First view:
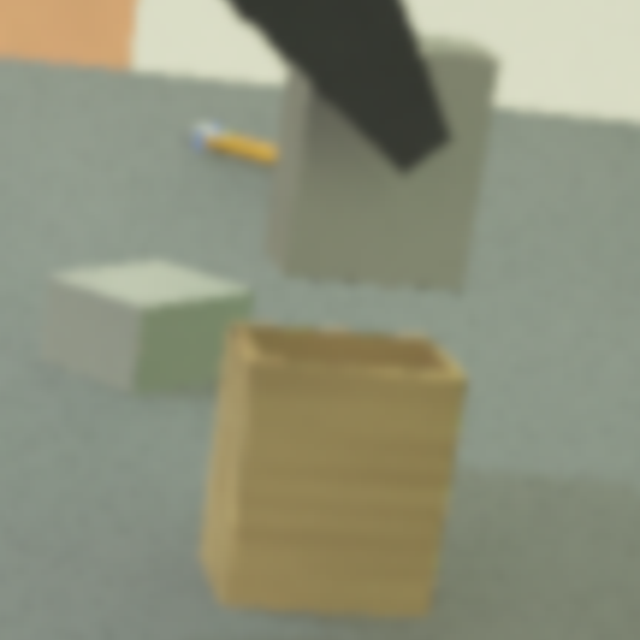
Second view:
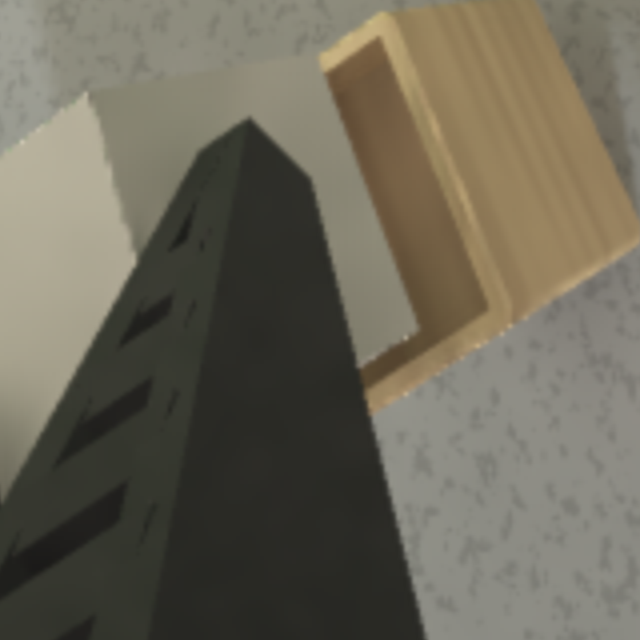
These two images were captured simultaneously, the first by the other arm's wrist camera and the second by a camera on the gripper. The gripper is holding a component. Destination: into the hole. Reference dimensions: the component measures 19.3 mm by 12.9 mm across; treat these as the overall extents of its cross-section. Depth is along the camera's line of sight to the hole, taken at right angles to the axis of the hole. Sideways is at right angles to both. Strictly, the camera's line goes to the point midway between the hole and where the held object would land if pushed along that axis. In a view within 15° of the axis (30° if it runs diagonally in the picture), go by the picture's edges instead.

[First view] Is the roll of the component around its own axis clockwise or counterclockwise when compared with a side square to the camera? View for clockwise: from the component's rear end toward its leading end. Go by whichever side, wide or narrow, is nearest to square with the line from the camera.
Counterclockwise
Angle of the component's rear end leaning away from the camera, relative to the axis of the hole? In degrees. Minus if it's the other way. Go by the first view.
0
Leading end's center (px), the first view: [361, 271]
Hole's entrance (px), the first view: [346, 348]
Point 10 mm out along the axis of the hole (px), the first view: [359, 256]
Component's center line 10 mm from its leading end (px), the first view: [375, 177]
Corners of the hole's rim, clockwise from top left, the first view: [241, 324], [423, 338], [454, 372], [263, 358]
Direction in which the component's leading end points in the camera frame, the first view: [-0.11, 0.91, 0.40]
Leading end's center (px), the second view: [299, 228]
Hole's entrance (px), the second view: [362, 212]
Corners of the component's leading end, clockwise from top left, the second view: [192, 140], [317, 52], [420, 328], [279, 420]
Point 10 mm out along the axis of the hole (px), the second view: [287, 240]
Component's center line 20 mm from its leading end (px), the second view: [105, 299]
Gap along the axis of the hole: 8 mm
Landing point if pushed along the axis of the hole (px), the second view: [361, 205]
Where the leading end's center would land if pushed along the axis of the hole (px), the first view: [350, 348]
